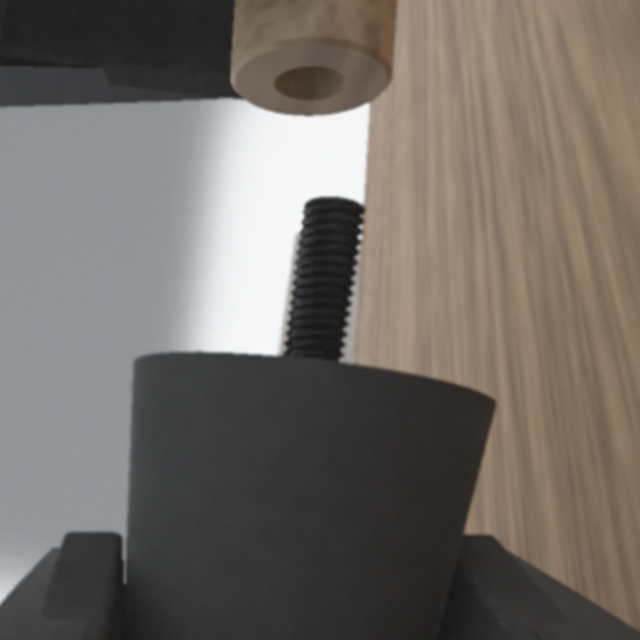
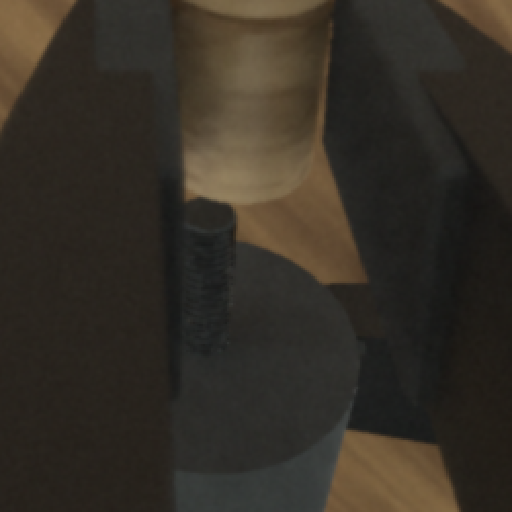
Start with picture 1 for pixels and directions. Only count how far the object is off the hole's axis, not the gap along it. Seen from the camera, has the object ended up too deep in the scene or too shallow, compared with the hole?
Too deep
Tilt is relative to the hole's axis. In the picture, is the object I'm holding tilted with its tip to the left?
No
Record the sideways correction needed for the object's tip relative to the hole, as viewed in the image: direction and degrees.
Left, 4°
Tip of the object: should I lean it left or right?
Left.
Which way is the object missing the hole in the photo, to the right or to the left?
It's missing it to the right.
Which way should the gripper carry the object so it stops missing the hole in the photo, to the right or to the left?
It should carry it to the left.
